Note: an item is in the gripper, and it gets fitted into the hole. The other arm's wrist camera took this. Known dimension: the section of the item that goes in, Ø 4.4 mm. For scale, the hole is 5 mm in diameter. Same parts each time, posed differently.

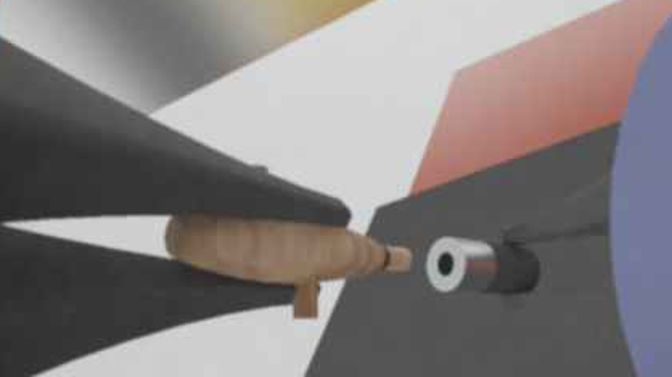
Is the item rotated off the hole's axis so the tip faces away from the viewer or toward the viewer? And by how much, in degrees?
0 degrees
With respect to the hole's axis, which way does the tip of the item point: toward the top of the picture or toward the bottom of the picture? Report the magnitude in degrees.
0 degrees
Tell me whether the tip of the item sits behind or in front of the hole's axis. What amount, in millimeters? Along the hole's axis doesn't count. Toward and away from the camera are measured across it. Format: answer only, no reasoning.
0.0 mm
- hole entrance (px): (445, 264)

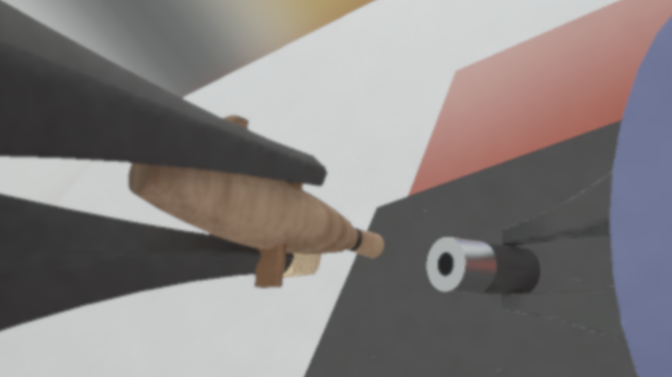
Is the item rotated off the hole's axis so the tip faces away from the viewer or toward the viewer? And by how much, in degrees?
away, 4 degrees
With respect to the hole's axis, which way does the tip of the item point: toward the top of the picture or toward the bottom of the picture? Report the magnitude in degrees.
down, 8 degrees
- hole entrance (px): (445, 264)

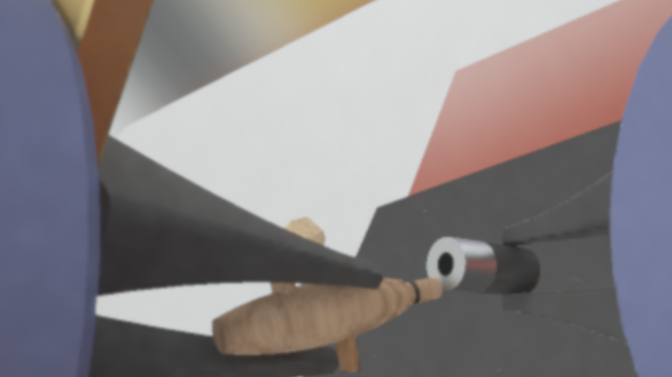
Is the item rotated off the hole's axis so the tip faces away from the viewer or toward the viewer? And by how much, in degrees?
toward, 8 degrees
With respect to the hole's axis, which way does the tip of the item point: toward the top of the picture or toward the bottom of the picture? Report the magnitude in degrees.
up, 14 degrees
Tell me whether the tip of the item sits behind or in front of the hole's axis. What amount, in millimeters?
behind, 1.0 mm
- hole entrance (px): (445, 264)

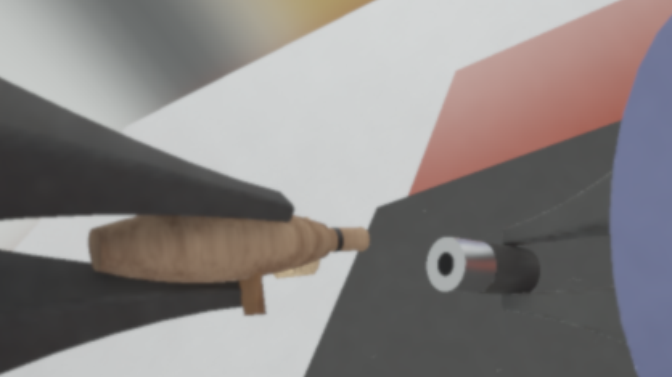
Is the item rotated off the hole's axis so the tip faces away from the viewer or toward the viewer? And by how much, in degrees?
toward, 4 degrees
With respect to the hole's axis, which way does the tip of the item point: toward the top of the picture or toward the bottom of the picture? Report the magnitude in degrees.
up, 8 degrees
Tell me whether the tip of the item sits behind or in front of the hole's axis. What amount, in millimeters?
behind, 0.9 mm
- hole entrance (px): (445, 264)

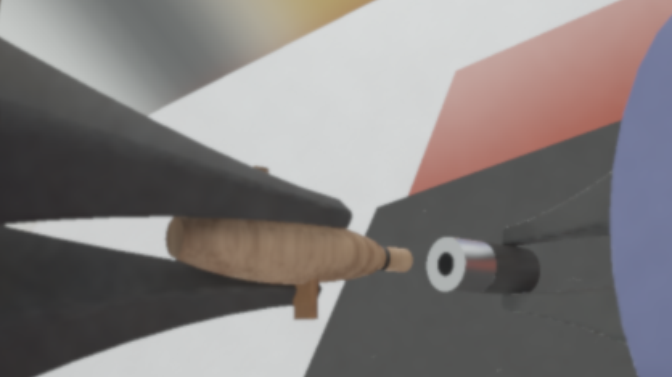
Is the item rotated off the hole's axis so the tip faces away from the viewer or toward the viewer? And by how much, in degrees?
0 degrees
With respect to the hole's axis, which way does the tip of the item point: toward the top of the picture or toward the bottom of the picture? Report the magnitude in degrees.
0 degrees
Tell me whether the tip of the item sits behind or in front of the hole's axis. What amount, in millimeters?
behind, 0.1 mm
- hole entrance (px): (445, 264)

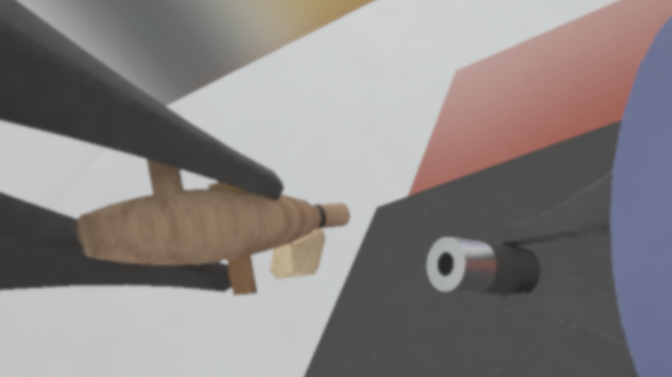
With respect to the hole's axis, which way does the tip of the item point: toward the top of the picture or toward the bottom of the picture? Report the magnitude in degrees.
up, 11 degrees
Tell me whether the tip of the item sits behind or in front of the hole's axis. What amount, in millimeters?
behind, 5.9 mm
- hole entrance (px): (445, 264)

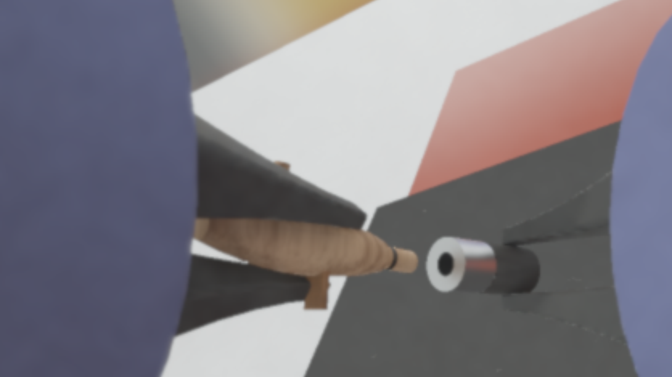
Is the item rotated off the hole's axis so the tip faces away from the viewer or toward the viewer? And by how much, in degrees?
away, 1 degree
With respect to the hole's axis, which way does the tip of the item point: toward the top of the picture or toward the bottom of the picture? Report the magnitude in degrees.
down, 4 degrees
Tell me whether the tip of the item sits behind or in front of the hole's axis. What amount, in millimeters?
behind, 4.6 mm
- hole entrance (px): (445, 264)

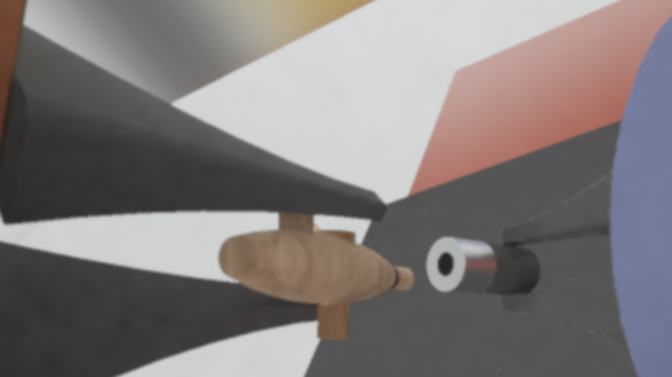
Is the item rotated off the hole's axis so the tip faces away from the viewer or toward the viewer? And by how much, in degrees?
away, 16 degrees
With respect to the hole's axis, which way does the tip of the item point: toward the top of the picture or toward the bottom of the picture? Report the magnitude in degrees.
down, 2 degrees
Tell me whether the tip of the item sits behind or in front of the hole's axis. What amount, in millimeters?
behind, 1.8 mm
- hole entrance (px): (445, 264)
